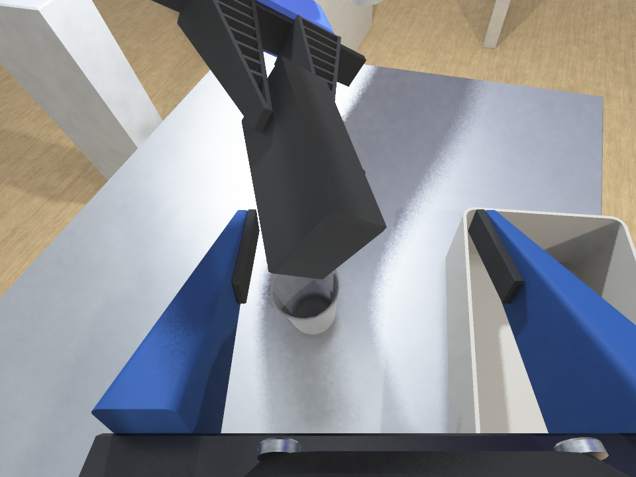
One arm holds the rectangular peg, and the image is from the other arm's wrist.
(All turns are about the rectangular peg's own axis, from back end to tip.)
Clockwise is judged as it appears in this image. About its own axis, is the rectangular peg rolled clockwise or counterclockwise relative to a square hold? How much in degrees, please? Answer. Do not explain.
clockwise, 6°

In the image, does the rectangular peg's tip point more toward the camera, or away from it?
toward
